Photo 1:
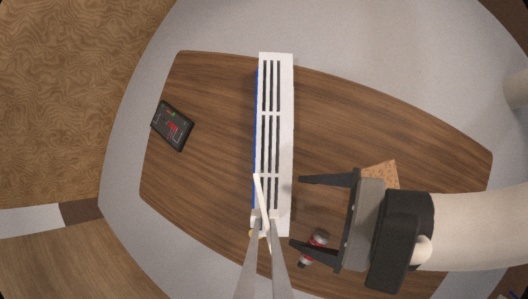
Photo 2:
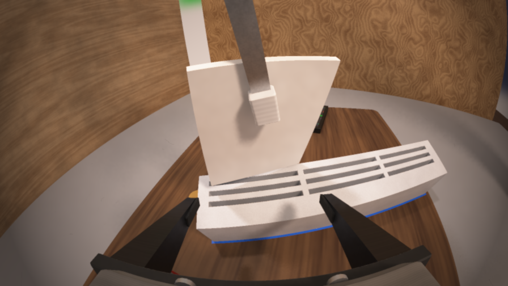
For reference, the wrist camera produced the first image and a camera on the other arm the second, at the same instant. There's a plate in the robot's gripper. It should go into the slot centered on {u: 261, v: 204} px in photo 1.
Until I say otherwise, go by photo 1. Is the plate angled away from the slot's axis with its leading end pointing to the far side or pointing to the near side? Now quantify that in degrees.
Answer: 9 degrees to the far side

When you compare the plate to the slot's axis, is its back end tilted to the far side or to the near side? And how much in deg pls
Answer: 9 degrees to the near side

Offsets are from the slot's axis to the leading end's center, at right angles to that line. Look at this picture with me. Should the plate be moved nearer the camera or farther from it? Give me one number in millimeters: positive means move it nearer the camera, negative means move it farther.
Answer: -3.4 mm

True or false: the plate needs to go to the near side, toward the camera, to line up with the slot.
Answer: False

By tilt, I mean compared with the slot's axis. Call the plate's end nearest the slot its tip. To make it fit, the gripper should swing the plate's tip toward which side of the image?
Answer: Right

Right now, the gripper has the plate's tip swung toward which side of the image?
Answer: Left

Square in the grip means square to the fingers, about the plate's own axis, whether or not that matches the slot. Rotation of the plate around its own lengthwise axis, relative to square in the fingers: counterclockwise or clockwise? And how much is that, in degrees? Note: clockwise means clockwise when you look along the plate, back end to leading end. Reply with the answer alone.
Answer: 14 degrees counterclockwise

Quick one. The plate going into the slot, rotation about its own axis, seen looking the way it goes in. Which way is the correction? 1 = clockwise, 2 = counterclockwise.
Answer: 1

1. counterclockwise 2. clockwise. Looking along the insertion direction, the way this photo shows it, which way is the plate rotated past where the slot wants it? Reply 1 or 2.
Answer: 1
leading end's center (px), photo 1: (260, 203)
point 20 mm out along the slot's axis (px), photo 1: (261, 210)
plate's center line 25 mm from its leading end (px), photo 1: (261, 207)
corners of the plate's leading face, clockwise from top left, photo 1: (252, 175), (256, 175), (268, 230), (264, 231)
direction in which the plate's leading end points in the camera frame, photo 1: [-0.05, 0.17, 0.98]
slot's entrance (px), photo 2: (253, 178)
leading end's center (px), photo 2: (256, 172)
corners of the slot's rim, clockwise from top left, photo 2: (209, 181), (297, 170), (298, 174), (209, 186)
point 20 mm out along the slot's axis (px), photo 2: (250, 163)
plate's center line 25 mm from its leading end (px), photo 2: (260, 151)
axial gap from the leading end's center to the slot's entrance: 6.6 mm
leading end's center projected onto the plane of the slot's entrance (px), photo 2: (257, 177)
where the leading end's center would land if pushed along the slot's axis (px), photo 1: (260, 202)

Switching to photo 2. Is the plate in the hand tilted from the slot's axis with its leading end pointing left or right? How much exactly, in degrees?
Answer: 9 degrees left

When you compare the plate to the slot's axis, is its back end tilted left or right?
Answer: right
